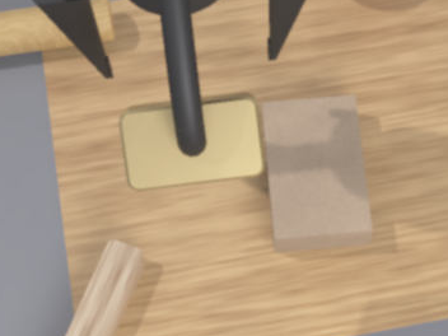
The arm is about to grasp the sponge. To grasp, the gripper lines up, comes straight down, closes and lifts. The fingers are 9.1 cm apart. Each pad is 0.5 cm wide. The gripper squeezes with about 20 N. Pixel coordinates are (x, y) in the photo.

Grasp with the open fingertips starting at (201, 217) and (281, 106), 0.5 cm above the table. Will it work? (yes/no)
no
